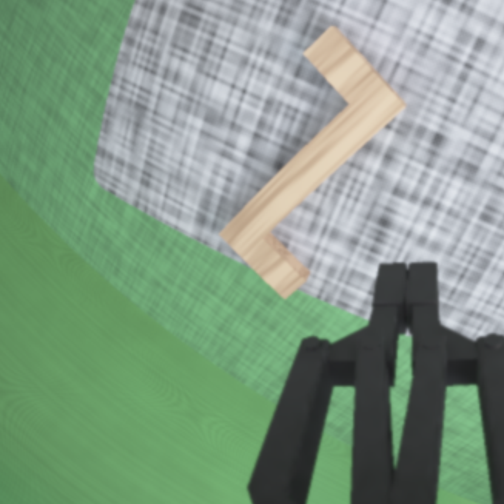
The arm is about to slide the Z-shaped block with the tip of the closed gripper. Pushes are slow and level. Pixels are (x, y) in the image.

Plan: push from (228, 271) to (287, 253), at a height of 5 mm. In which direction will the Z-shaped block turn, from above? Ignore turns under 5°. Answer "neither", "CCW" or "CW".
CCW

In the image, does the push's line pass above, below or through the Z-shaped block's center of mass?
Below it

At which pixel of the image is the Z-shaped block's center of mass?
(305, 172)

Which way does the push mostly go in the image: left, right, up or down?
right
